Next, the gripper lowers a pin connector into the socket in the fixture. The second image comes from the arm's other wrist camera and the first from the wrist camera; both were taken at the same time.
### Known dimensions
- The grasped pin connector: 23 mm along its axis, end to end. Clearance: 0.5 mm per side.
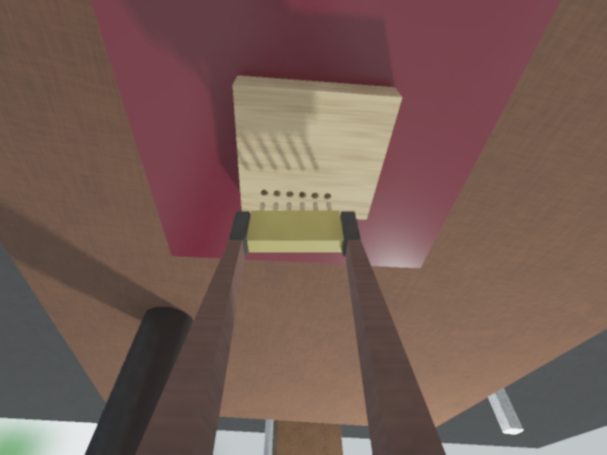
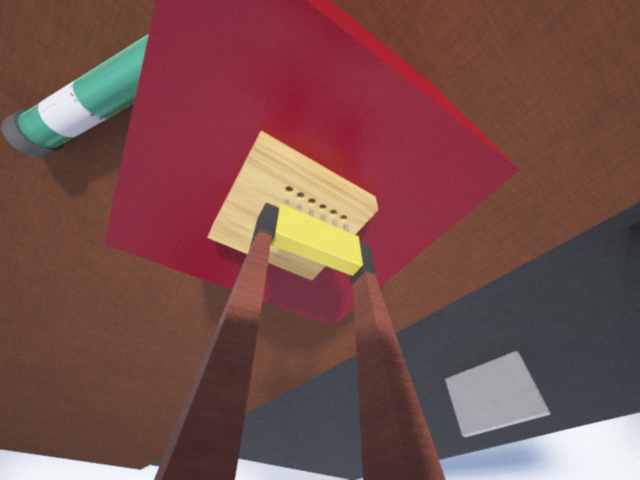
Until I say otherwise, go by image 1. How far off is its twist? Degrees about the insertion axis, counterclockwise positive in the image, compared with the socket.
+4.1
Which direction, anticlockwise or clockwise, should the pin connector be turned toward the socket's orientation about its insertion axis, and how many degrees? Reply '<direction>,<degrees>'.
clockwise,4.1
